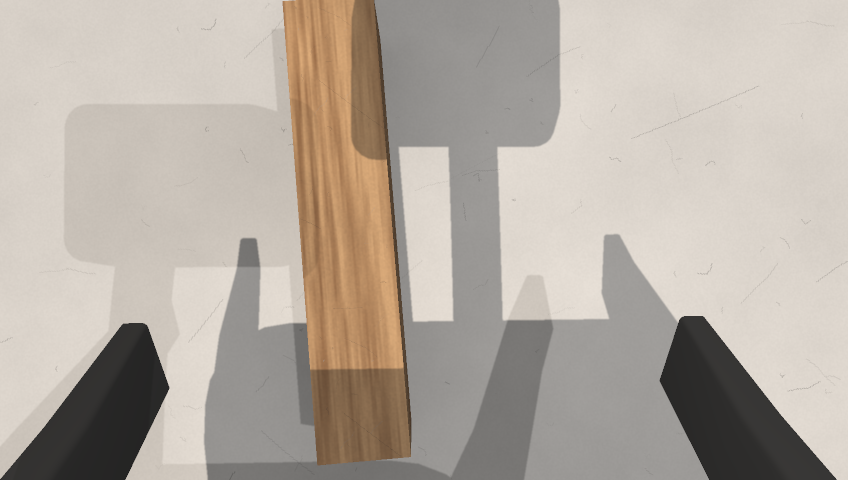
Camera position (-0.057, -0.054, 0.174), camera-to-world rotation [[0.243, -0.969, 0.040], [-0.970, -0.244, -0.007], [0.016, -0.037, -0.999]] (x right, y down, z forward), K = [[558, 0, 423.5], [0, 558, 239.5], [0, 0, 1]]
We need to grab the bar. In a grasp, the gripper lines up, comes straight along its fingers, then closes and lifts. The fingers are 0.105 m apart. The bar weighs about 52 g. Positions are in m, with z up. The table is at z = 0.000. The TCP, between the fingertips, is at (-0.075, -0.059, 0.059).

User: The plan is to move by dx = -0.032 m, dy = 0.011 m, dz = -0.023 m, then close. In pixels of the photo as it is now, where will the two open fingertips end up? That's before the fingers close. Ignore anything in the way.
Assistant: (121, 459) and (553, 452)

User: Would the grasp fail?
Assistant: Yes

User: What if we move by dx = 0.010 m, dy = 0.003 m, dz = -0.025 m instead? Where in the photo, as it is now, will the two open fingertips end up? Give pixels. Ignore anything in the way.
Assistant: (202, 298) and (621, 293)

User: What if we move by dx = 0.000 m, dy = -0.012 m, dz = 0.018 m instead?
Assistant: (179, 390) and (780, 381)

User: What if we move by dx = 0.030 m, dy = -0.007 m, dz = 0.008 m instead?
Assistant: (218, 224) and (757, 219)

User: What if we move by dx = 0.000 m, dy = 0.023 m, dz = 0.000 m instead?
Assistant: (51, 331) and (563, 324)

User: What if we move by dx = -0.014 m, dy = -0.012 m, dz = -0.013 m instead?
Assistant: (219, 422) and (678, 415)
